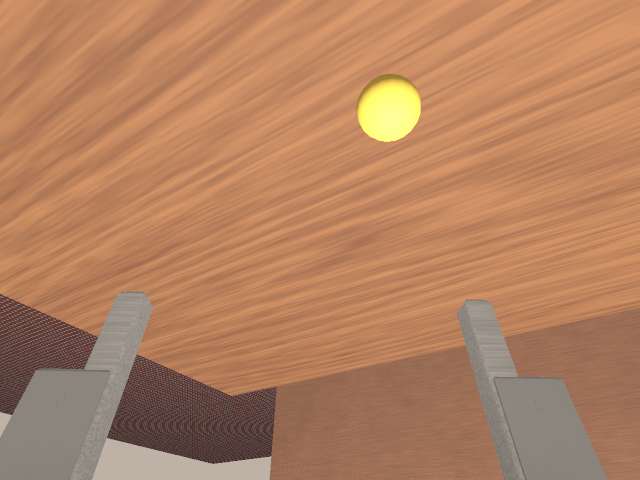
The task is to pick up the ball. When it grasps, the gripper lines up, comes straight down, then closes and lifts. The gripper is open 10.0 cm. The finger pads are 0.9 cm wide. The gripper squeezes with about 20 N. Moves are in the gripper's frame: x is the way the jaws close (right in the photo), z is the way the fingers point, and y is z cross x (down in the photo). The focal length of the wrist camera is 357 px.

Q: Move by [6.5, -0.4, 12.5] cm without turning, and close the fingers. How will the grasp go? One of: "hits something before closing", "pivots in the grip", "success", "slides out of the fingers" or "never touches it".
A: success

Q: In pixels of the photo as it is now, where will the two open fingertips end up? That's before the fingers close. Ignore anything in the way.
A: [339, 102] and [517, 109]
